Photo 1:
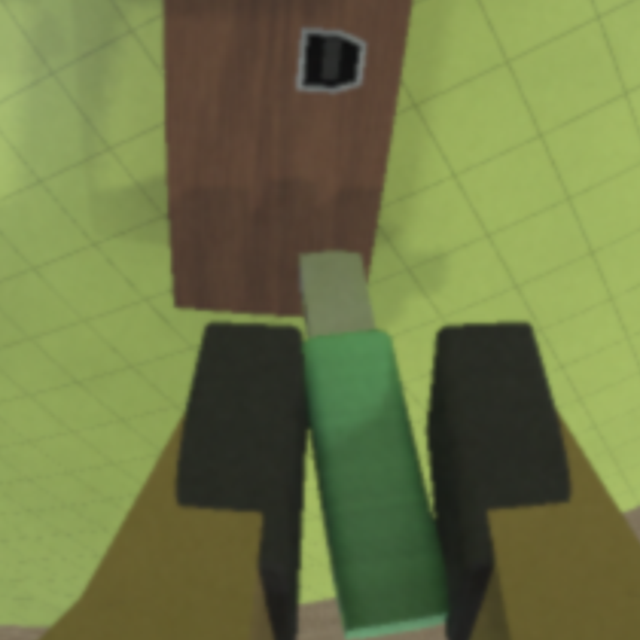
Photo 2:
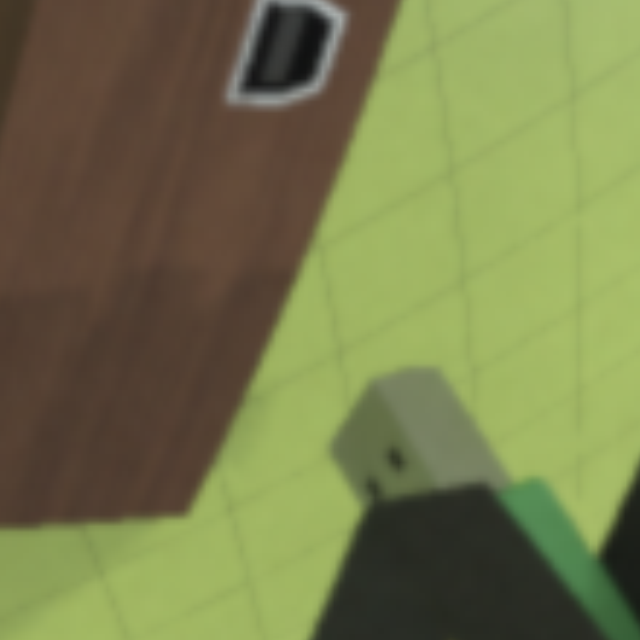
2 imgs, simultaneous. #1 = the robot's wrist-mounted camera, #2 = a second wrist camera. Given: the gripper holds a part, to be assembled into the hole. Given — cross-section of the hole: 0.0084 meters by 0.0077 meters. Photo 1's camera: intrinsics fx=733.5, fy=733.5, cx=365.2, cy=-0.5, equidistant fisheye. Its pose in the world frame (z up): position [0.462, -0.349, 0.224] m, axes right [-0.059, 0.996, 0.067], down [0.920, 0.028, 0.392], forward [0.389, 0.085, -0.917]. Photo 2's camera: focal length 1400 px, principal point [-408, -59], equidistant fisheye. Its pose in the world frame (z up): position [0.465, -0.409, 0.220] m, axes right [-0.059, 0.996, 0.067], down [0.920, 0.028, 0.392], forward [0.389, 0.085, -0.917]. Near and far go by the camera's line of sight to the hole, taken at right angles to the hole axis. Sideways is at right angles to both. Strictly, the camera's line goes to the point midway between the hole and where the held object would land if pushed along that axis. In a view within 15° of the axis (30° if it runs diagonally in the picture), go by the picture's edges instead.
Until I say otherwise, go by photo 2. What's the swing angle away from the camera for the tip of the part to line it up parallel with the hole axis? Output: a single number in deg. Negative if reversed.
12
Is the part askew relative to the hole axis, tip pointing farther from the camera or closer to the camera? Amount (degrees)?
12° closer
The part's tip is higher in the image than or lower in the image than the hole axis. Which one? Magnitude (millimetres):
11.9 mm lower
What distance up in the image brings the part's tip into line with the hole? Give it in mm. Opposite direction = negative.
11.9
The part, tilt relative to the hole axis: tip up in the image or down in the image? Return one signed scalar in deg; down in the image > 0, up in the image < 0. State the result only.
-5
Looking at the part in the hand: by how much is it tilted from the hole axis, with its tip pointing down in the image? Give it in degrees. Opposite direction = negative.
-5
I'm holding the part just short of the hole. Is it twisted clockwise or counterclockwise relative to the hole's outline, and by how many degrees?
Counterclockwise, 5 degrees.
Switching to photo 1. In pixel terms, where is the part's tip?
[329, 268]
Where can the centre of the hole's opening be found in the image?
[331, 61]
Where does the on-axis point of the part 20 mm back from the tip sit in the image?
[356, 417]
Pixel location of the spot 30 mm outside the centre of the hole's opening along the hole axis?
[339, 194]
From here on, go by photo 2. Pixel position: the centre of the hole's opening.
[288, 50]
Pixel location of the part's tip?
[385, 401]
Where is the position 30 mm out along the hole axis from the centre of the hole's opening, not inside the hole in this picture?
[496, 261]
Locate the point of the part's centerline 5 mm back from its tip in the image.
[418, 454]
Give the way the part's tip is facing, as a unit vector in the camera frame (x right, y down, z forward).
[-0.17, -0.56, 0.81]
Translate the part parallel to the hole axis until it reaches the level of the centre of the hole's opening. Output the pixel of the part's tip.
[237, 207]
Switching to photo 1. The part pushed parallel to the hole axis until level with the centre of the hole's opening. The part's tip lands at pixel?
[325, 149]
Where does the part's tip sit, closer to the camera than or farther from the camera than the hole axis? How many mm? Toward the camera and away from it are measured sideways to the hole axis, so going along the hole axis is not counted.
14.9 mm farther
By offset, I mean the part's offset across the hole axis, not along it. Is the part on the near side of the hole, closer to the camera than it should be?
No
